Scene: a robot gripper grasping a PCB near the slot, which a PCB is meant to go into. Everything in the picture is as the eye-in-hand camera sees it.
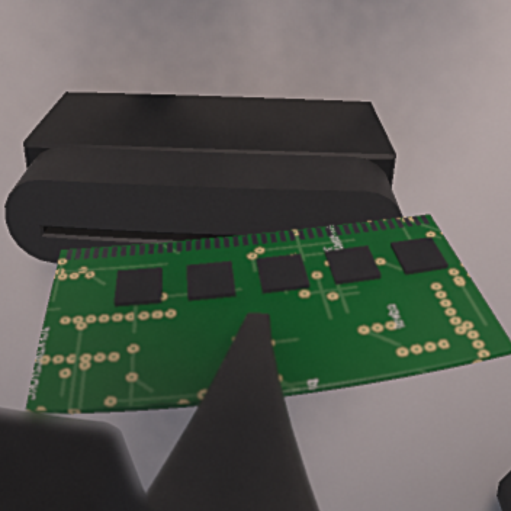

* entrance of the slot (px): (202, 239)
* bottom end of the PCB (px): (248, 237)
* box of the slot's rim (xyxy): [47, 227, 364, 246]
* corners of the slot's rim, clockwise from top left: (47, 227), (364, 239), (363, 246), (48, 235)
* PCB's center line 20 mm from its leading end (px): (259, 297)
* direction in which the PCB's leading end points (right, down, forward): [-0.19, -0.42, 0.89]
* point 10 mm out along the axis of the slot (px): (199, 263)
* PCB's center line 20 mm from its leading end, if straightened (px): (247, 294)
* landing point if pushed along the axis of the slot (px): (249, 202)
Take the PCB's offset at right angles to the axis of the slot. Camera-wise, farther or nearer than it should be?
Nearer
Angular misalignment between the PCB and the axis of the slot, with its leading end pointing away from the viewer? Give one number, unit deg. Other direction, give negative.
-2
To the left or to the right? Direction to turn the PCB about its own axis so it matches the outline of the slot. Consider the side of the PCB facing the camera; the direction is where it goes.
right
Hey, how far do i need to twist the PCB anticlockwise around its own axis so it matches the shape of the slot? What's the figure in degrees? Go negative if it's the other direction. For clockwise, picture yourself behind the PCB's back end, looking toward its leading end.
-4
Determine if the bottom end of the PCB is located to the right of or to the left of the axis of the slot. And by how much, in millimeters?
right, 10 mm
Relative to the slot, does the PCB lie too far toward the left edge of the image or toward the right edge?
It lies too far toward the right edge.
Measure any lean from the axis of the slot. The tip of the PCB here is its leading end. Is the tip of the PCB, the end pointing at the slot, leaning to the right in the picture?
No
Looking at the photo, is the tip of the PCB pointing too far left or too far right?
It's pointing too far left.
